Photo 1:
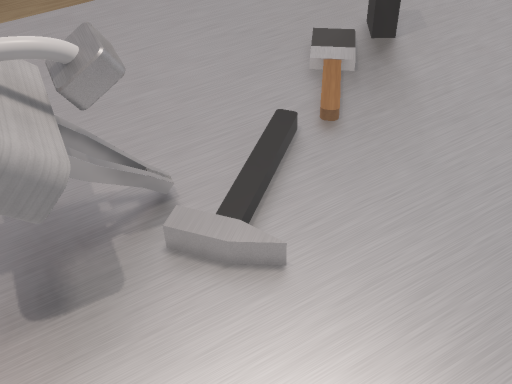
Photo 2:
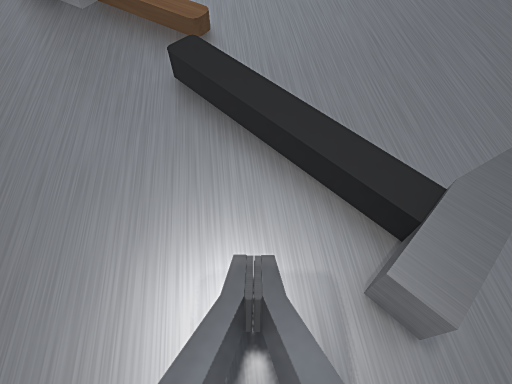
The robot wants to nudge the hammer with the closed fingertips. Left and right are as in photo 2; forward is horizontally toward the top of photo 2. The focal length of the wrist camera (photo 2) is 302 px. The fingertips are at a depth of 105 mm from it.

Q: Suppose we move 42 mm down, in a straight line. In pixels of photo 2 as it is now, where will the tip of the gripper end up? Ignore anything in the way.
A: [253, 299]

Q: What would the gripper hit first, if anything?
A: The table

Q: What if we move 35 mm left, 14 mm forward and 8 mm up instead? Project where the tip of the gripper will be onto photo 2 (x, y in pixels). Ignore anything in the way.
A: [154, 221]

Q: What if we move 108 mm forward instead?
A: [254, 74]

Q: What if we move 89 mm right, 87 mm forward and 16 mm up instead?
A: [445, 75]

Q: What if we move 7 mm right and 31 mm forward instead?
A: [271, 193]
